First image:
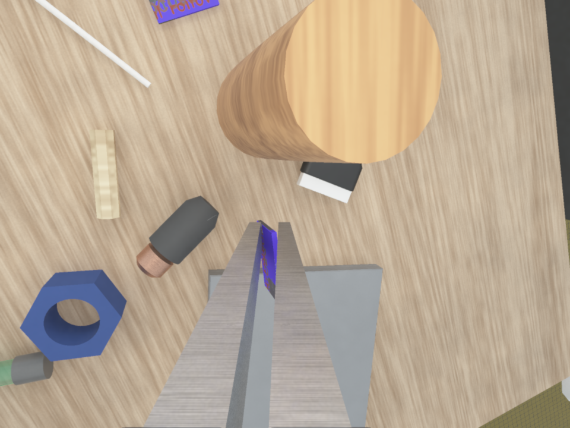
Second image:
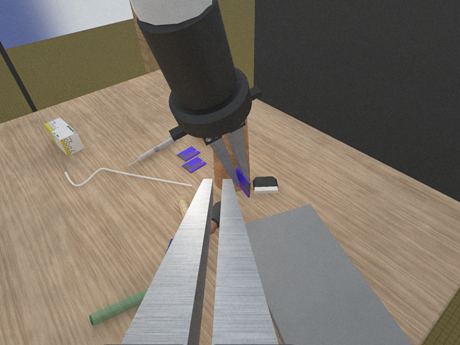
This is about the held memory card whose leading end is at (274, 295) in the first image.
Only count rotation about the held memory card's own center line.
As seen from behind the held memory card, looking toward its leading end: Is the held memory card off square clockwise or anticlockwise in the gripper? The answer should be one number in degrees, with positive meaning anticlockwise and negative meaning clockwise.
18
